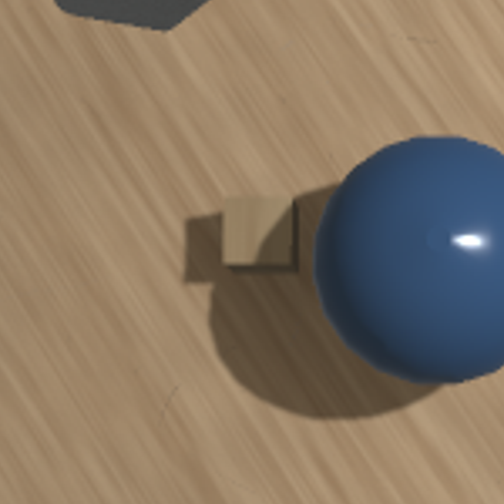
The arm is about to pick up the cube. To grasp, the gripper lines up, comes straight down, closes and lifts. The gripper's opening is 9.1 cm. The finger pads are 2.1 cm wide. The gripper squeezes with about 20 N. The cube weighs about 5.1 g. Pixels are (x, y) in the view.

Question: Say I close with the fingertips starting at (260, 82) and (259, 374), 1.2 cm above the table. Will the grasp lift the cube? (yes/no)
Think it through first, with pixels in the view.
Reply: Way in: clear.
The fingers overlap it by 0.8 cm from their tips.
Width at the pads: 2.0 cm
Once gripped, the pads press on it head-on.
Weight: about 5.1 g
Center of mass: (262, 235), 0.0 cm horizontally from the middle of where it's gripped
The pads can hold that.
Answer: yes
